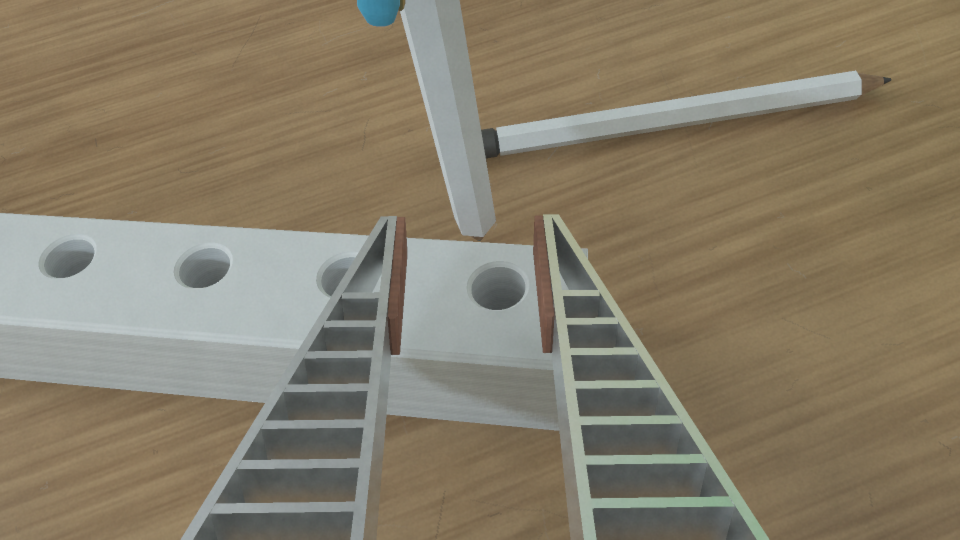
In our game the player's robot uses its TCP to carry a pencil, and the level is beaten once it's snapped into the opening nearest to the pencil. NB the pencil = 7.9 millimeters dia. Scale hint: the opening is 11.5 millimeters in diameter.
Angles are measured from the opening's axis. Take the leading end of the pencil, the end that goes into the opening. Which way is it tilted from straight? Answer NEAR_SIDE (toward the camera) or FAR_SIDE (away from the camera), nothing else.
FAR_SIDE
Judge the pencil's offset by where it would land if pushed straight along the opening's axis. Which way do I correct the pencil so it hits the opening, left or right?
right
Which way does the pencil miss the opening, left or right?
left
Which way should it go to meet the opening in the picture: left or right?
Right
